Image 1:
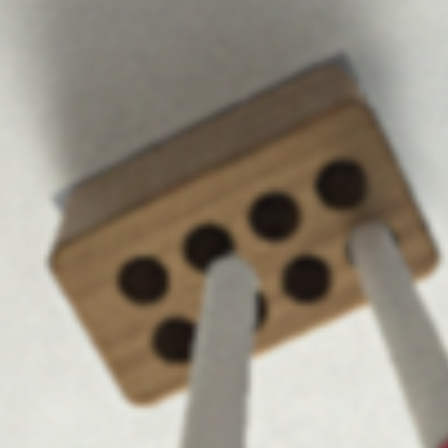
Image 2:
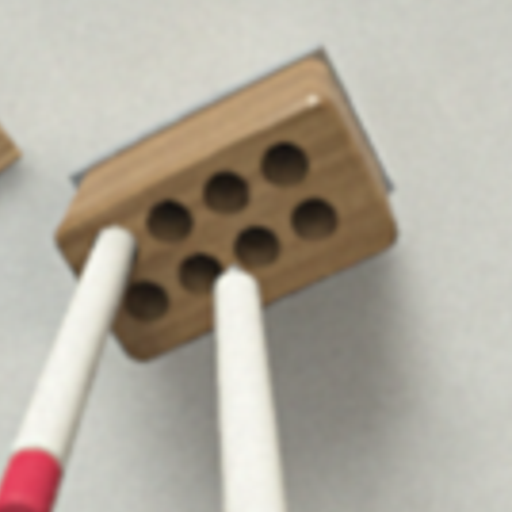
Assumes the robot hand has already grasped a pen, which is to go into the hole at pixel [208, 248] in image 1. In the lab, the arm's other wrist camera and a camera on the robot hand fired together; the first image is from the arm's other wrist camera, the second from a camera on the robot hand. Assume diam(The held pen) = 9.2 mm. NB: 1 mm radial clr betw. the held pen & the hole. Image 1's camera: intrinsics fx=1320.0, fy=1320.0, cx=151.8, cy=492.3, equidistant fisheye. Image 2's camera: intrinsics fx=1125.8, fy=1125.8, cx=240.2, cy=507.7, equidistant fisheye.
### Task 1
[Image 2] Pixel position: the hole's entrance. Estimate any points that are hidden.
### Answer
[256, 247]
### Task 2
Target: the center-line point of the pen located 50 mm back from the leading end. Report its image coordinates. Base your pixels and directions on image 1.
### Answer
[223, 351]
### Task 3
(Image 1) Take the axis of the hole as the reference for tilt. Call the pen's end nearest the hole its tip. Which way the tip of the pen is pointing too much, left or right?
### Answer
It points too much to the right.
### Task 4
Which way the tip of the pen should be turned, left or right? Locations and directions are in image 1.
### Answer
It should be turned to the left.
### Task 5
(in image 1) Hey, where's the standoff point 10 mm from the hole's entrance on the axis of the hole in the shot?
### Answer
[209, 264]
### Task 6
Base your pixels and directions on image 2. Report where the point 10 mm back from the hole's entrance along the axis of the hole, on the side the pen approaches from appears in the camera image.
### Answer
[256, 262]
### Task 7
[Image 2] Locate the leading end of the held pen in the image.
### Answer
[234, 265]
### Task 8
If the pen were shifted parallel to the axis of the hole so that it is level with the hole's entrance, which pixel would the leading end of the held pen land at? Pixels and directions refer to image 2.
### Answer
[235, 253]
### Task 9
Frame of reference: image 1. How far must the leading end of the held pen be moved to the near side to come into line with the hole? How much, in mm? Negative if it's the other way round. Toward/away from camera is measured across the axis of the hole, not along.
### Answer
-1
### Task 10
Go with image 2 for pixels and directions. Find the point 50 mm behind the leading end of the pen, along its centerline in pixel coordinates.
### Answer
[242, 359]
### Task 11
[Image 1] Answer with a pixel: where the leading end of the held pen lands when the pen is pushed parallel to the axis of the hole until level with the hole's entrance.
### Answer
[233, 242]
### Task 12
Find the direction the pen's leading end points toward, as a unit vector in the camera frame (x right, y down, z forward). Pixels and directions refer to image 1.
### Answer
[0.09, -0.48, 0.87]
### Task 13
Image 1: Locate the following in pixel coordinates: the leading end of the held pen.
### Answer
[235, 253]
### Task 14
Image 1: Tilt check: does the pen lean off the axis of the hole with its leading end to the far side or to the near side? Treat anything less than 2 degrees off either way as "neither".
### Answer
neither
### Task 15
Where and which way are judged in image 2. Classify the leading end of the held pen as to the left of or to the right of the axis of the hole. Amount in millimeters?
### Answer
left, 5 mm
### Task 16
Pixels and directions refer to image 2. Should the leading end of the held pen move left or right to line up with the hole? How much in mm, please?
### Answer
right, 5 mm
